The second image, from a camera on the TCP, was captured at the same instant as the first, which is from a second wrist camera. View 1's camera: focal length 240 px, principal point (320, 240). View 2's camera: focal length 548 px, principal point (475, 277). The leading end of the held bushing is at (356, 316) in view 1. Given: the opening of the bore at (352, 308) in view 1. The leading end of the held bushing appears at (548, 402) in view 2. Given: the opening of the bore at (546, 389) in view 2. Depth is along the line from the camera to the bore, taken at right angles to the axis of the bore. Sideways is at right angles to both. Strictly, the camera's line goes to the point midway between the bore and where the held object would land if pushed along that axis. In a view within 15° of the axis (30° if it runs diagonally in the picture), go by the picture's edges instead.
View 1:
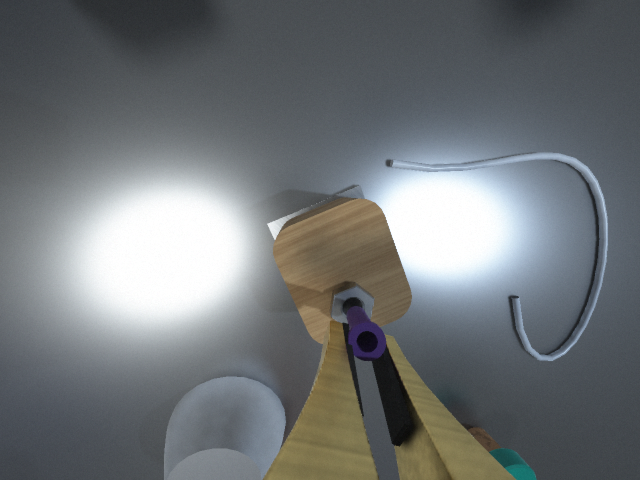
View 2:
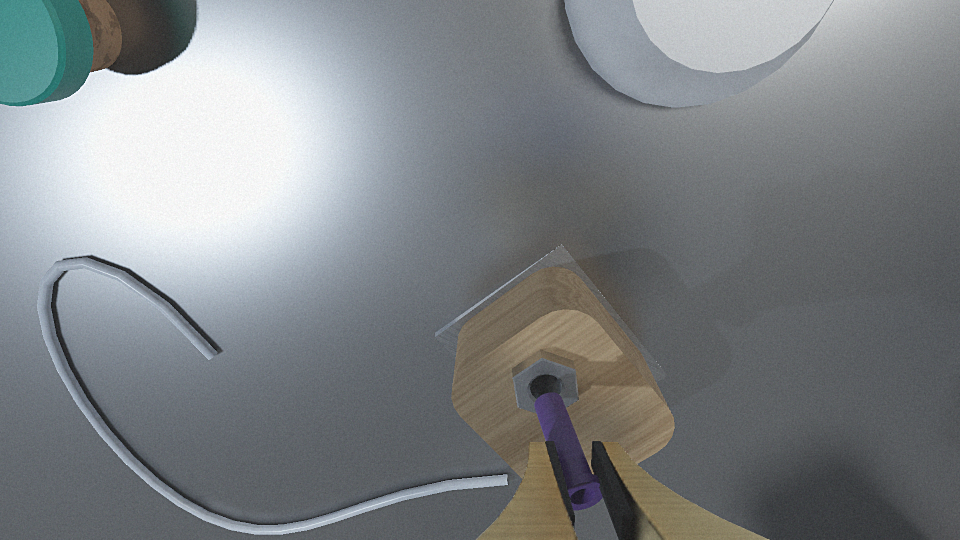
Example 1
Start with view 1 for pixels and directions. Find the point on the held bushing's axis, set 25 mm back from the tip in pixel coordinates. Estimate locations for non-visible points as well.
(366, 340)

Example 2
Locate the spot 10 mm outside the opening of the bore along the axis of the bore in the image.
(359, 322)

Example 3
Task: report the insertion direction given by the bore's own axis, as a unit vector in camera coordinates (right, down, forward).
[-0.08, -0.19, 0.98]

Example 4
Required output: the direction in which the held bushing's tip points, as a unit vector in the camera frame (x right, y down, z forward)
[0.04, 0.06, 1.00]

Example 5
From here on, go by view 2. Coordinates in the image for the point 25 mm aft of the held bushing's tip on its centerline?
(581, 493)

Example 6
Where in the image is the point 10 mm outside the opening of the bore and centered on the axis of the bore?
(550, 413)

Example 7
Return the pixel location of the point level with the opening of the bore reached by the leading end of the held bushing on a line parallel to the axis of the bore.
(546, 389)

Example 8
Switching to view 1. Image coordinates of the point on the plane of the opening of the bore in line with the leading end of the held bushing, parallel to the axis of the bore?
(352, 308)

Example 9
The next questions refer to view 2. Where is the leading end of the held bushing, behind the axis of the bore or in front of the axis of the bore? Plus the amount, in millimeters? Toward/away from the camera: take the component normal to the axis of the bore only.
in front, 0.1 mm

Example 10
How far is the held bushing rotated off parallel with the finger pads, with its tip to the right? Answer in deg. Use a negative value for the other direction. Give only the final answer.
-9

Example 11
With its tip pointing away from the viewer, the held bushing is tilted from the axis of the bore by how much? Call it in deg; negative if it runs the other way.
-14

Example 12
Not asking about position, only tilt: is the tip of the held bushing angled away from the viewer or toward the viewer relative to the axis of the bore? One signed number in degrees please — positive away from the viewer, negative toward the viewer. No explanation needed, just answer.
-14

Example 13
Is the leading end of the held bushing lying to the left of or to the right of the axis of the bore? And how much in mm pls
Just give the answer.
0.0 mm

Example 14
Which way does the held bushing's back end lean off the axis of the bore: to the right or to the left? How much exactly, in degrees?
right, 9°

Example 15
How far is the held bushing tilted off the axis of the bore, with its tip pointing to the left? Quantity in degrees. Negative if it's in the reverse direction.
+9

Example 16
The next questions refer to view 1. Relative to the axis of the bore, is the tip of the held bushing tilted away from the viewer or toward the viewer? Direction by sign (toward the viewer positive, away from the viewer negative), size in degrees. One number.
-16

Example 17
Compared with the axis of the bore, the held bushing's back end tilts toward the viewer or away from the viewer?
toward
